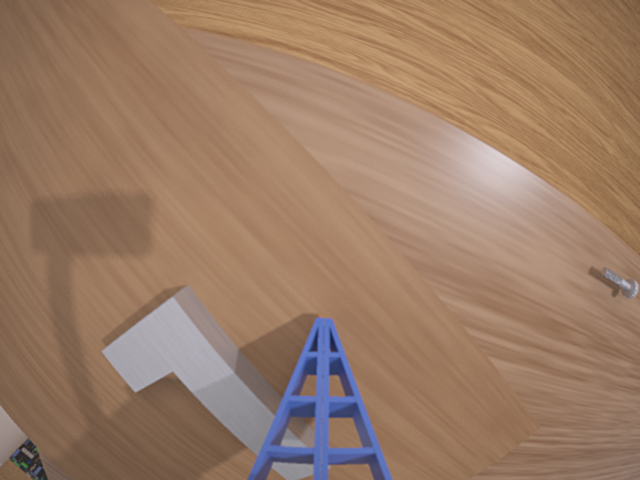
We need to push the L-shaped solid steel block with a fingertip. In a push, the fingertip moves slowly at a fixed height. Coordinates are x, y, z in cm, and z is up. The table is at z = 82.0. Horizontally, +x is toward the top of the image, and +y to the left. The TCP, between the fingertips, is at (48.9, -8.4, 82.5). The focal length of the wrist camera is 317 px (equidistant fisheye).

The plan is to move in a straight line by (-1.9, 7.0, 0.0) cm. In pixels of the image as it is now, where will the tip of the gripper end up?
(180, 355)

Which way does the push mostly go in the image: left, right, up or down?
left

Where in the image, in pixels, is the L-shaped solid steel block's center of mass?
(218, 390)

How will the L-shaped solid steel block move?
It slides, and turns counterclockwise by about 30° (seen from above).

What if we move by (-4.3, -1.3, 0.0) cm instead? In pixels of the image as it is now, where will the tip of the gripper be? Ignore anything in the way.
(350, 405)

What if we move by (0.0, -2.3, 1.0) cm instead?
(380, 340)

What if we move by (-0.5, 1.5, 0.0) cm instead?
(289, 337)
